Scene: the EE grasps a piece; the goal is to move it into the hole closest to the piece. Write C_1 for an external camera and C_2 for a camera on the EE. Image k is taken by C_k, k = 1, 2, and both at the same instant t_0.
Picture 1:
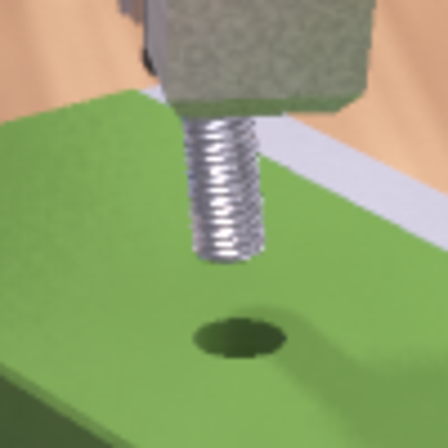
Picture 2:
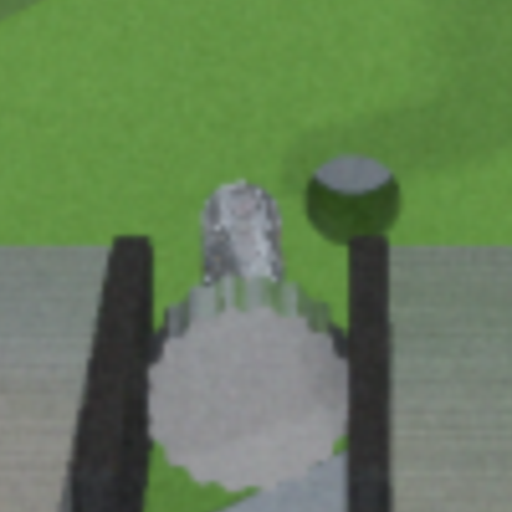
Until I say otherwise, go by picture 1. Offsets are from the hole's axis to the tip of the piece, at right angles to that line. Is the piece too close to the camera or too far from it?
Too far
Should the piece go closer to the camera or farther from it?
Closer
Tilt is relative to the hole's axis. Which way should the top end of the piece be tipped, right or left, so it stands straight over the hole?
It should be tipped right.
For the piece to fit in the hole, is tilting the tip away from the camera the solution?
No
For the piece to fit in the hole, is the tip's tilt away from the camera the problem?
Yes
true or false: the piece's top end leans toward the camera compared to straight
true
